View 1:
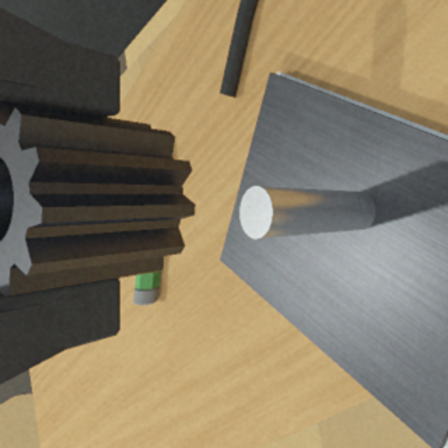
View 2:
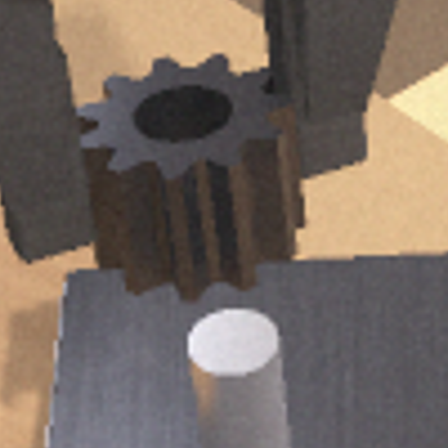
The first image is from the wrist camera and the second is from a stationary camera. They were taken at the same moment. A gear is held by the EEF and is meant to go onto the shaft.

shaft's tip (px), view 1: (255, 212)
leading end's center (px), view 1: (147, 198)
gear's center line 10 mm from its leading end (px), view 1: (78, 198)
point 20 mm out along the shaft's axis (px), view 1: (157, 213)
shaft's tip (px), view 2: (233, 341)
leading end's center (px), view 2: (199, 235)
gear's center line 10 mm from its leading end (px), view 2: (190, 172)
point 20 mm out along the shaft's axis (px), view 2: (220, 234)
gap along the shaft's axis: 21.5 mm
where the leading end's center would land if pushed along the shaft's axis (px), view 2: (213, 350)
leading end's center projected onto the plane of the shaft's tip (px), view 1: (254, 199)

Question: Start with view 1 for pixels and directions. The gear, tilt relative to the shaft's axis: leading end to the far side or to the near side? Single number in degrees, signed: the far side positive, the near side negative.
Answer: 7

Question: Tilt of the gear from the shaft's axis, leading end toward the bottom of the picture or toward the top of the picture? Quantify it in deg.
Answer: up, 1°
